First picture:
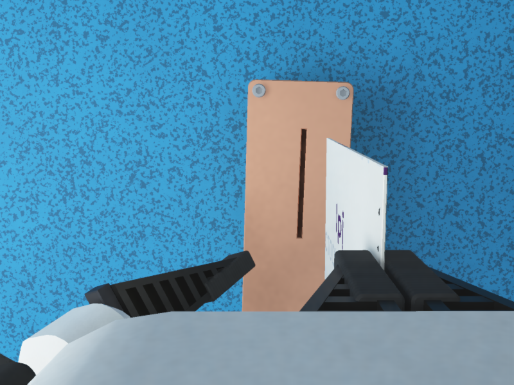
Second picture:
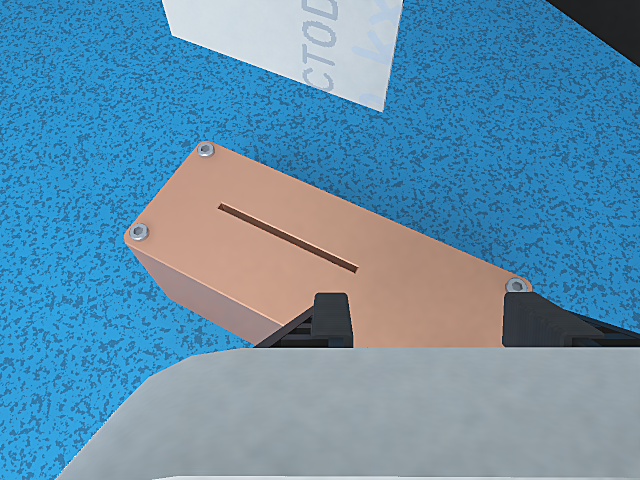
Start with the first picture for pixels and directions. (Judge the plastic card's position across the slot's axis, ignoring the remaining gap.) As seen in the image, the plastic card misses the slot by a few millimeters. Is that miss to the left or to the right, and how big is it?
To the right, 5 mm
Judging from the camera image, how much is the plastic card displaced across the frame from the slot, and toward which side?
5 mm toward the right
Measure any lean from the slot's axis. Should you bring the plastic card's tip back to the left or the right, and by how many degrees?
The right, 2°
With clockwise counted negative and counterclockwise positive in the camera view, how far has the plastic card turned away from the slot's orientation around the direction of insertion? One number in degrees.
+2°
